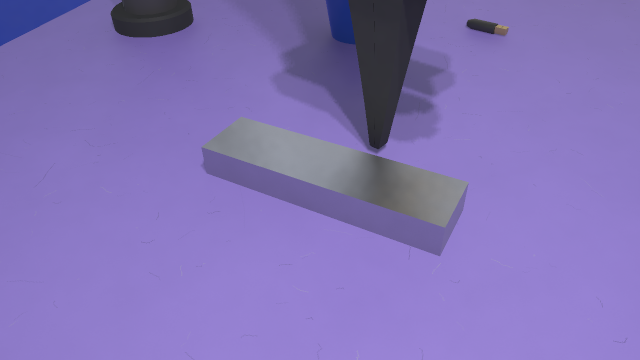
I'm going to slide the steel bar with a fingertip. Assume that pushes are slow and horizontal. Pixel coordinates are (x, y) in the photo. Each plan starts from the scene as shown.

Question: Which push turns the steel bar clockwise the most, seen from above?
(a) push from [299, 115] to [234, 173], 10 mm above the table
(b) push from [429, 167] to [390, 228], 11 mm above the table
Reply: (b)

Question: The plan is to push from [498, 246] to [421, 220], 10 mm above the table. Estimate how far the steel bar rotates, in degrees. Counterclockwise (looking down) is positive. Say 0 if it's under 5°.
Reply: 0

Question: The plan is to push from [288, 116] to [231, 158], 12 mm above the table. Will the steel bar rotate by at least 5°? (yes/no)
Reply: yes
